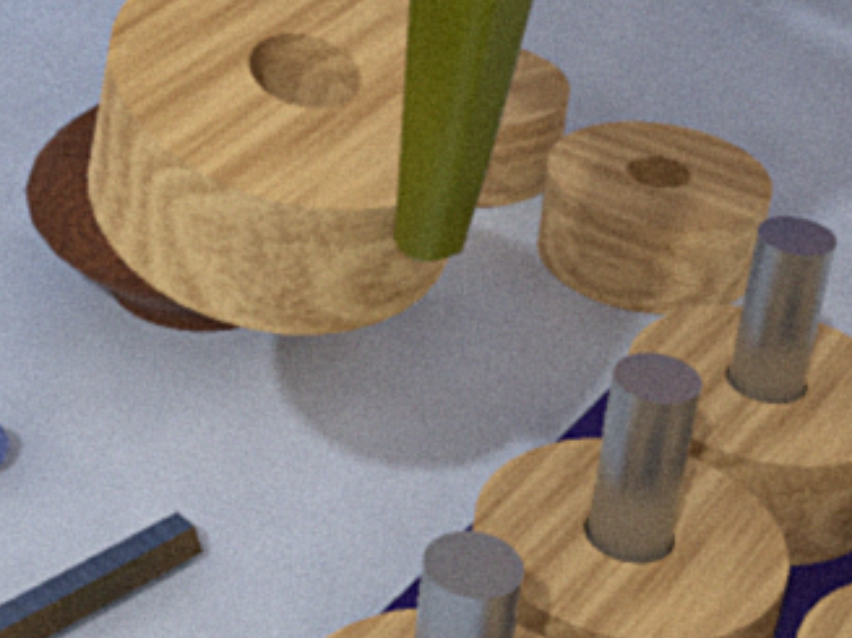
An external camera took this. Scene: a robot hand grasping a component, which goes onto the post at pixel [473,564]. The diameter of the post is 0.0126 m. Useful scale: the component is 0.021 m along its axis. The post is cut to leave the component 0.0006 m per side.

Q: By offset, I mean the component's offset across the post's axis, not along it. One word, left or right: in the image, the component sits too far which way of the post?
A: left
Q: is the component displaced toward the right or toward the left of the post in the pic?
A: toward the left
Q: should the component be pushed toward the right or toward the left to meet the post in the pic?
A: toward the right
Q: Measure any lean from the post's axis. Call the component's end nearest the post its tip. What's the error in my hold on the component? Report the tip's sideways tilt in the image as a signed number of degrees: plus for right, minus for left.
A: -10°
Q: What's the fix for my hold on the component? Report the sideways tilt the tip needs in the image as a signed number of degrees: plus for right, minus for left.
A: 10°
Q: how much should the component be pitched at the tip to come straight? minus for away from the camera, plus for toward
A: +13°
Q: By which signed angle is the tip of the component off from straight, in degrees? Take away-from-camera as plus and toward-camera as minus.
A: +13°
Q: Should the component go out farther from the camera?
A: No
